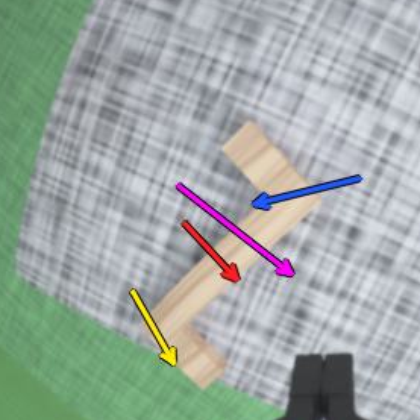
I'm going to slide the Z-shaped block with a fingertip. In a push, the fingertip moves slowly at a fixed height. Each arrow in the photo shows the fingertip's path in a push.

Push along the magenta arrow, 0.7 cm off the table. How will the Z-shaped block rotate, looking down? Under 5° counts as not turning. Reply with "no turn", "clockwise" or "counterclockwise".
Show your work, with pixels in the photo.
The push goes from [178, 186] to [291, 273].
In the photo, it goes mostly right.
The center of mass is at [222, 265].
The push's line passes above the center of mass.
Pushing right, above the center of mass, turns it clockwise.
Answer: clockwise
